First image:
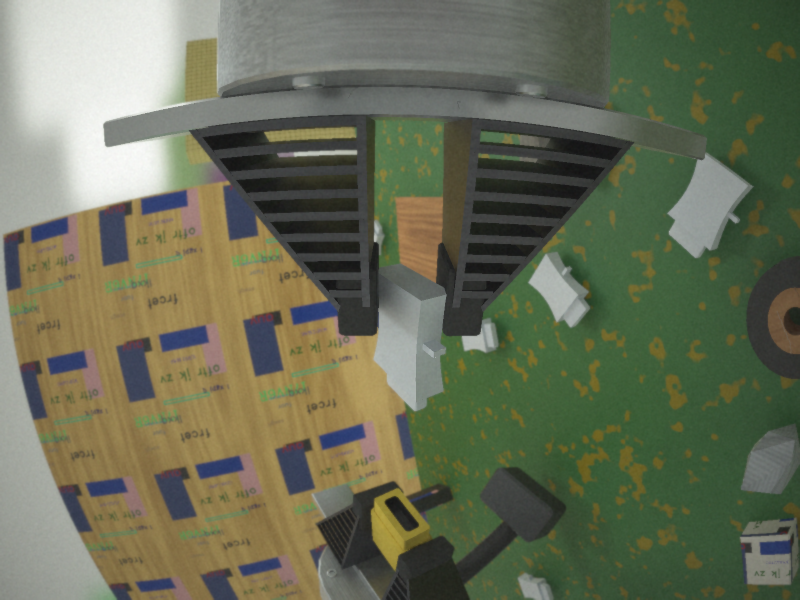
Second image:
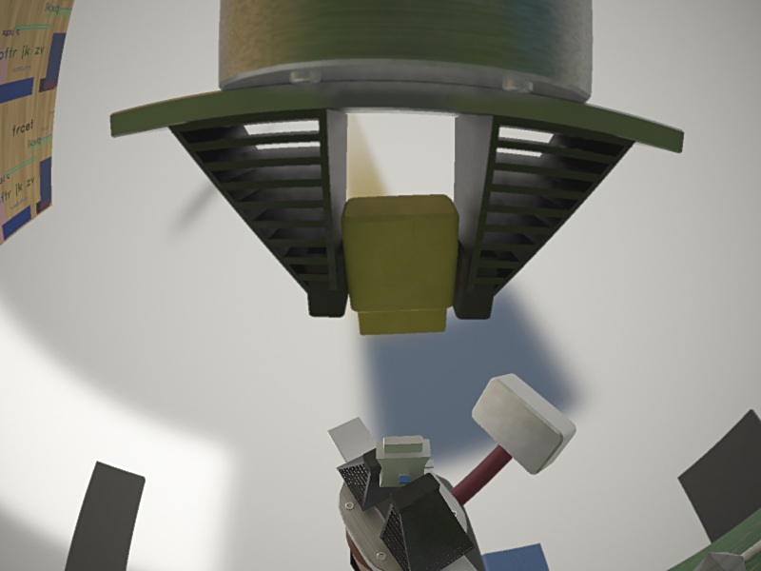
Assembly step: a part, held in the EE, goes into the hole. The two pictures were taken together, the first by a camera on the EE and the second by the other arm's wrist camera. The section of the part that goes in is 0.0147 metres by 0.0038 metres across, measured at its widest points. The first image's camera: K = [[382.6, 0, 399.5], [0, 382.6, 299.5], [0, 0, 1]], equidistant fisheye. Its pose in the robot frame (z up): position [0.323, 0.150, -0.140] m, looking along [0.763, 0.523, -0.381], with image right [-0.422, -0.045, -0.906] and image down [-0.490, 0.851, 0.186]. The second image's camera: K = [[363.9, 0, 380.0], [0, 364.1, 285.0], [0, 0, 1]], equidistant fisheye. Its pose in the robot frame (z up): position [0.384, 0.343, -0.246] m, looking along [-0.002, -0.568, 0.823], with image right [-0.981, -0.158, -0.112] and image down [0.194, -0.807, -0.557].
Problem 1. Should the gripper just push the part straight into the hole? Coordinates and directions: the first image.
Yes. It's lined up and straight, so guide it straight in.
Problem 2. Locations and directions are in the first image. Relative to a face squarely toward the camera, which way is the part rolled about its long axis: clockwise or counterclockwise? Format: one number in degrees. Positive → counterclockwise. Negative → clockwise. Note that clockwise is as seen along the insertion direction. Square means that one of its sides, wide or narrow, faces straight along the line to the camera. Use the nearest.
34
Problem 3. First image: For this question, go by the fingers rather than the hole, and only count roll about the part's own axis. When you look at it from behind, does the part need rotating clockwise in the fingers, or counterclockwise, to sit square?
clockwise
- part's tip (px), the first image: (405, 394)
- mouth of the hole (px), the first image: (401, 513)
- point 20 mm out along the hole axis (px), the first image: (402, 481)
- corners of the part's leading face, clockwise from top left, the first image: (386, 382), (397, 379), (426, 407), (414, 411)
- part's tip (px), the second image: (403, 440)
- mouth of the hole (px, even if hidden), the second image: (402, 320)
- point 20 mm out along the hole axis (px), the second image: (402, 372)
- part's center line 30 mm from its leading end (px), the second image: (403, 475)
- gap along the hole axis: 57.5 mm
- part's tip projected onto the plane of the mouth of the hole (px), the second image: (401, 320)
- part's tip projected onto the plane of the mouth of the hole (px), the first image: (401, 512)
